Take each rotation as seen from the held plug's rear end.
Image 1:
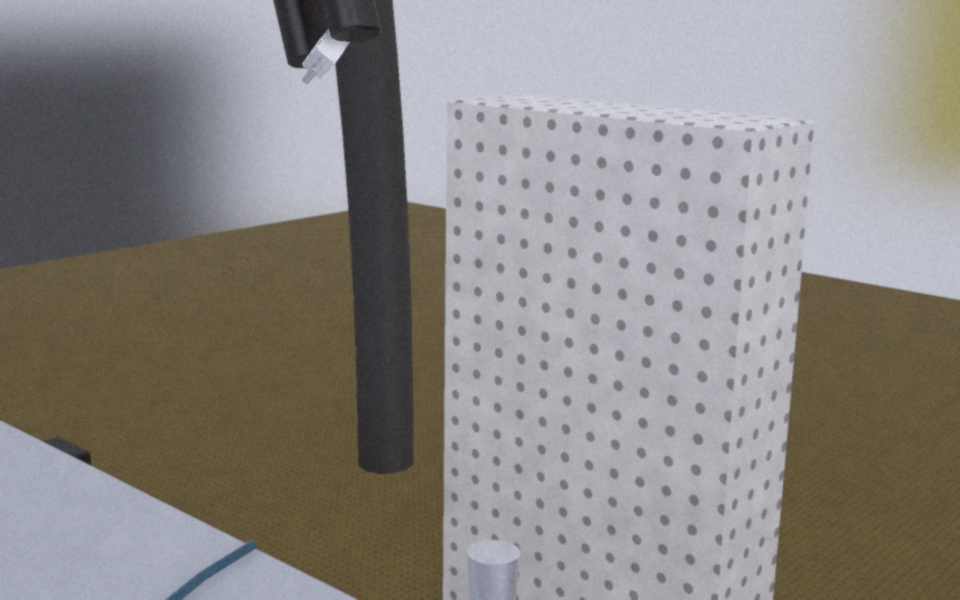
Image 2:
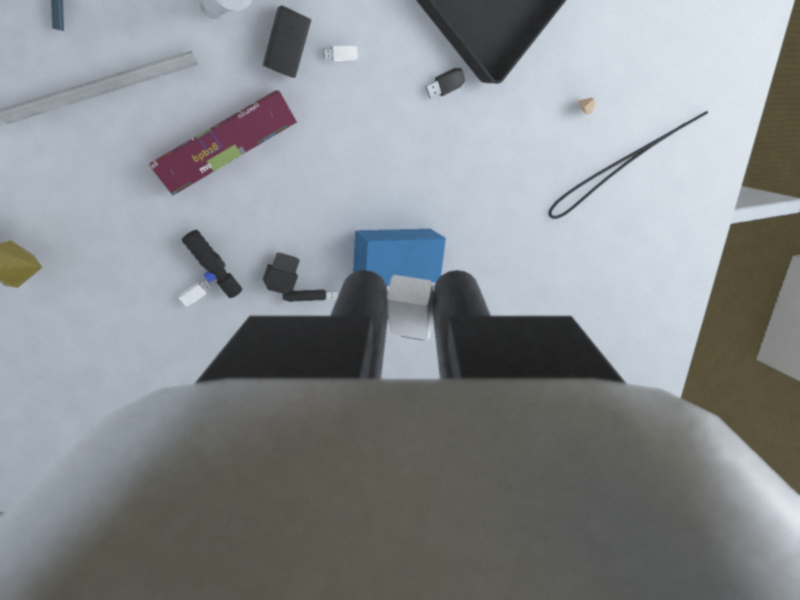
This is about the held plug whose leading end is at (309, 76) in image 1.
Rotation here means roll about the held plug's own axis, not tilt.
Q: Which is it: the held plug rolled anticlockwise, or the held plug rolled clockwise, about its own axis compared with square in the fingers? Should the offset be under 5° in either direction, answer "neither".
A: Clockwise
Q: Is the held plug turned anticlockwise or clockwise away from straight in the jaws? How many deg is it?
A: 11° clockwise
